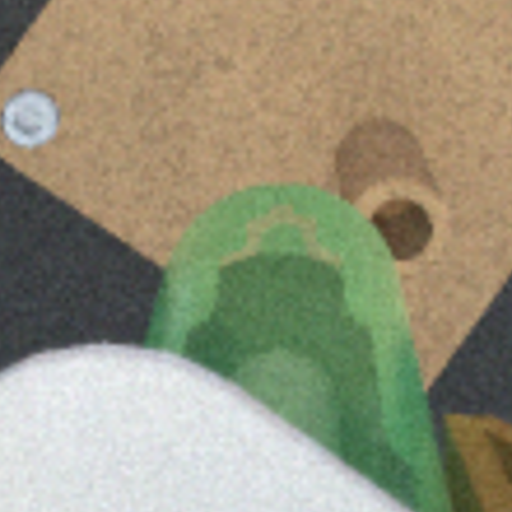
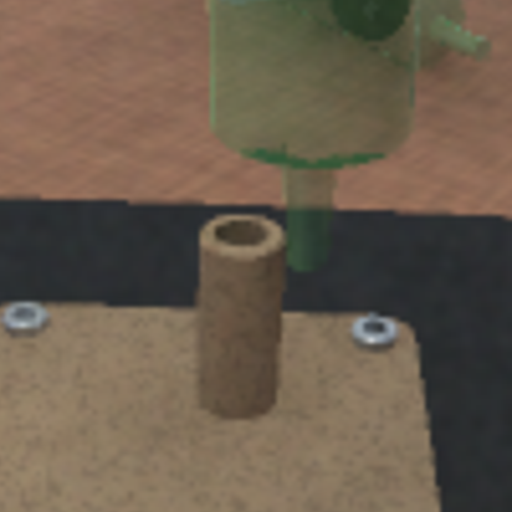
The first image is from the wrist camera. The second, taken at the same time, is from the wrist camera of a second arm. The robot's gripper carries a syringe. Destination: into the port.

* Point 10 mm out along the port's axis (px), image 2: [244, 151]
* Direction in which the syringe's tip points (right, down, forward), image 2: [0.02, 0.81, 0.59]
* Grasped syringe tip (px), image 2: [307, 260]
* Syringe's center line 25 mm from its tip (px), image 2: [313, 38]
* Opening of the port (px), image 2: [242, 233]
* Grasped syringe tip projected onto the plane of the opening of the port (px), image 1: [281, 239]
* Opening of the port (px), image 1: [400, 229]
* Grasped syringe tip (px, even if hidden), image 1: [282, 246]
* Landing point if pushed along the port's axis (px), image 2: [306, 275]
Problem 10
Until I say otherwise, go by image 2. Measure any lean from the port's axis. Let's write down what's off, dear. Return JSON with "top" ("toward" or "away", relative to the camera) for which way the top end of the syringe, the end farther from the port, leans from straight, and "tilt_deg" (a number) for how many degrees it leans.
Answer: {"top": "toward", "tilt_deg": 3.3}
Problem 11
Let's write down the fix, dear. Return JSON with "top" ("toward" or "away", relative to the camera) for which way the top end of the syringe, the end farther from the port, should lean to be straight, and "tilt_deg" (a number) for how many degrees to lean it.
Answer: {"top": "away", "tilt_deg": 3.3}
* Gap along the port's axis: 0.18 cm
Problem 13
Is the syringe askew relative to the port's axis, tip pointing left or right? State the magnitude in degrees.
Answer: Right, 1.5 deg
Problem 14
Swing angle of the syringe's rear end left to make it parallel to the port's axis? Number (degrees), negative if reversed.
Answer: -1.5
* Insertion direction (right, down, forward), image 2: [-0.01, 0.84, 0.54]
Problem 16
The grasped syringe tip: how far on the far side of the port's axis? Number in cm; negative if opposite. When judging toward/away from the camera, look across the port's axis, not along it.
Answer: -0.84
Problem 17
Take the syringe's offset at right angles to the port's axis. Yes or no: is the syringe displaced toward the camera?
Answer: Yes
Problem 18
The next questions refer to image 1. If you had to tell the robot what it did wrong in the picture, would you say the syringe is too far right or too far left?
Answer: I'd say it's too far left.
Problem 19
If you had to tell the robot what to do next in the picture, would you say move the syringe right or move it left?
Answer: I'd say move it right.
